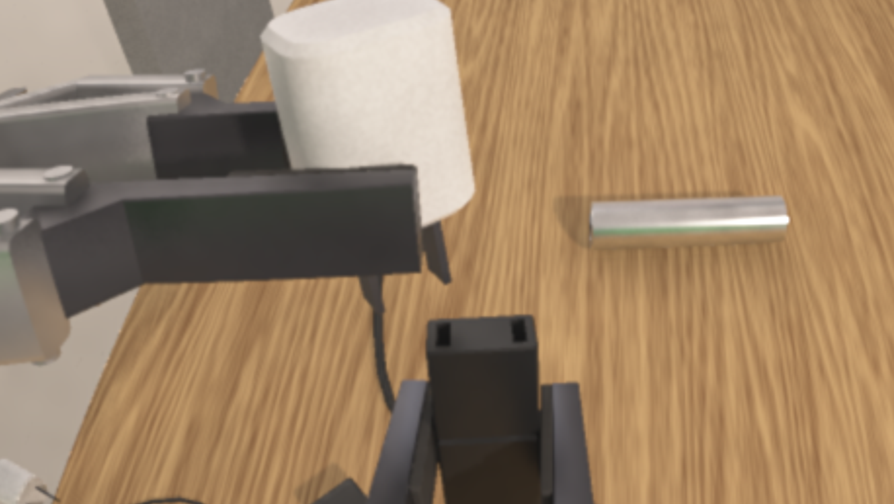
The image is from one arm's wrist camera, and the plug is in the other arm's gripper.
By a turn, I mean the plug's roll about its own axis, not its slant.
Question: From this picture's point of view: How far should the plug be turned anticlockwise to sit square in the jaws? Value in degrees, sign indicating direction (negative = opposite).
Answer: -30
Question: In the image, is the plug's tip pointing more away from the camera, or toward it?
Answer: Away
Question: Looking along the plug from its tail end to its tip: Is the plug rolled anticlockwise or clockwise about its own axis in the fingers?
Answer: Anticlockwise
